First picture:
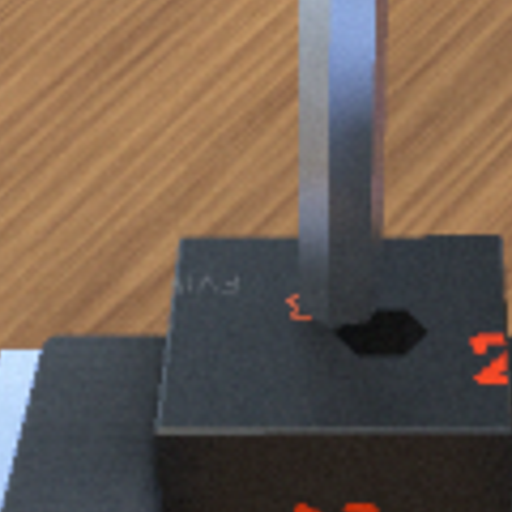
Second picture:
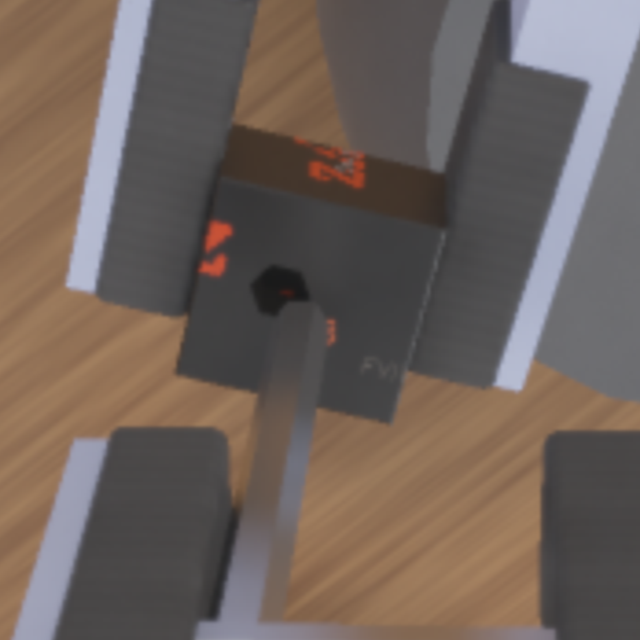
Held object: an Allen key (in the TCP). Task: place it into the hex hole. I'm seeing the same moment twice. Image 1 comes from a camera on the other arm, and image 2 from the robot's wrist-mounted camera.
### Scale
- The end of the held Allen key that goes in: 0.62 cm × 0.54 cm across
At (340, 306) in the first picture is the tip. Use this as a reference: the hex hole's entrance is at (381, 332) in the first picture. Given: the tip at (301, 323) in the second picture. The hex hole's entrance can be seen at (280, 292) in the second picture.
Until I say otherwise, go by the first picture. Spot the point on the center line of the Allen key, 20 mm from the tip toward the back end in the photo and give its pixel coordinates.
(342, 76)
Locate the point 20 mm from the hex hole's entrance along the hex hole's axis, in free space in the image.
(378, 95)
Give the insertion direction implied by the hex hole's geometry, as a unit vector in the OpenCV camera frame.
[0.02, 0.81, 0.58]
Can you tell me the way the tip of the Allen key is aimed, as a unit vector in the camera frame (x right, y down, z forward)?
[0.00, 0.79, 0.61]
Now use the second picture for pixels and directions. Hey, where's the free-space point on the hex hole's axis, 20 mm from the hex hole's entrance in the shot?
(268, 371)
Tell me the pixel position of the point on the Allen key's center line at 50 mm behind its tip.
(261, 535)
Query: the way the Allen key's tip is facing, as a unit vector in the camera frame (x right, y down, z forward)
[0.05, -0.39, 0.92]
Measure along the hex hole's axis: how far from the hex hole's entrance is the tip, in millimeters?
0 mm
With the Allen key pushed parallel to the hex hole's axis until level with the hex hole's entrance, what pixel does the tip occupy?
(301, 322)
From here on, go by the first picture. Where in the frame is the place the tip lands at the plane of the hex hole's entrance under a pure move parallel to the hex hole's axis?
(340, 309)
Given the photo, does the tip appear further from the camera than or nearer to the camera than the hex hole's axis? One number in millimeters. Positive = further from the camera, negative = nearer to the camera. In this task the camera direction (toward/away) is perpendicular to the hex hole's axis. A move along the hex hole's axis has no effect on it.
3
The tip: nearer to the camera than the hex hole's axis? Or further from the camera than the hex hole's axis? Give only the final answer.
Further
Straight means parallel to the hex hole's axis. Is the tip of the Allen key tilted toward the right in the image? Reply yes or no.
no
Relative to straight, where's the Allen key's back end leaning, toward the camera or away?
It's leaning toward the camera.
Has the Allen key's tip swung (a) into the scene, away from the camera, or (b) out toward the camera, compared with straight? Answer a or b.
a
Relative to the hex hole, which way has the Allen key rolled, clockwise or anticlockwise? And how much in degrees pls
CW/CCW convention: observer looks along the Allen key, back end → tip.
Anticlockwise, 14 degrees
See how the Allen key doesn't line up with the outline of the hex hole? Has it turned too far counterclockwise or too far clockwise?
counterclockwise
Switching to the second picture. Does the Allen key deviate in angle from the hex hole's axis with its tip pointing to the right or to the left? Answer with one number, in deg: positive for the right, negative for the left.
1
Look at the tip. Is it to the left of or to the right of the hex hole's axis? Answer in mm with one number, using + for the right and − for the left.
3
